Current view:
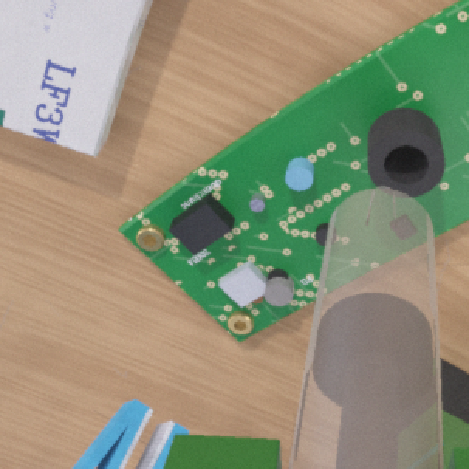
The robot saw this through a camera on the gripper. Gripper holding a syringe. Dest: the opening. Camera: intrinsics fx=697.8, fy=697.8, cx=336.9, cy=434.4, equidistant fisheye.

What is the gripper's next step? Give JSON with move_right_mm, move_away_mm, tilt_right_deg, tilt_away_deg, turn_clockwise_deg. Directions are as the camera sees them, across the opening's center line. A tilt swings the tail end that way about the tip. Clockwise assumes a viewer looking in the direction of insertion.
{"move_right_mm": 4.2, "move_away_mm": 0.1, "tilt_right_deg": 2, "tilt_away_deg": 2, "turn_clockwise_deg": 0}
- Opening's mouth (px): [406, 165]
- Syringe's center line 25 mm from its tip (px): [377, 285]
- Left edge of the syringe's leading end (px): [371, 196]
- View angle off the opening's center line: 28 degrees
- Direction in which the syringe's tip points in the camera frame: [0.08, -0.75, 0.66]
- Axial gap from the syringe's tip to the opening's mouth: 10.6 mm
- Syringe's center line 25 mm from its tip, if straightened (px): [385, 289]
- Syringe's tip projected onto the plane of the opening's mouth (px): [382, 165]
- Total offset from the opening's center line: 4.2 mm
